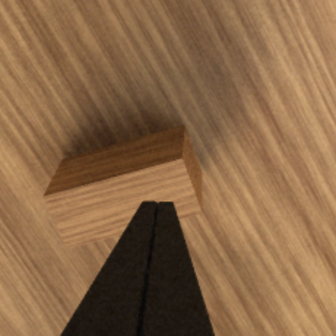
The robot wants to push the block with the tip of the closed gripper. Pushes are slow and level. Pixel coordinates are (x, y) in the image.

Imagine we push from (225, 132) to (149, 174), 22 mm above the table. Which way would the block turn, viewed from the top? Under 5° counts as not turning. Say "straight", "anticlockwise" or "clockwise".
straight
